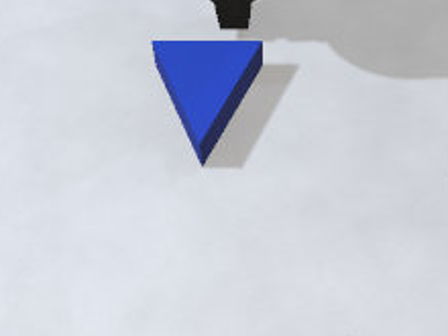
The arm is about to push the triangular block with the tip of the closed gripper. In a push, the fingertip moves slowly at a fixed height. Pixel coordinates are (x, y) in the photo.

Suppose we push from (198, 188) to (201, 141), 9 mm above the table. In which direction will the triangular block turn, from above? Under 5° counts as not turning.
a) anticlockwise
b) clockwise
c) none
c
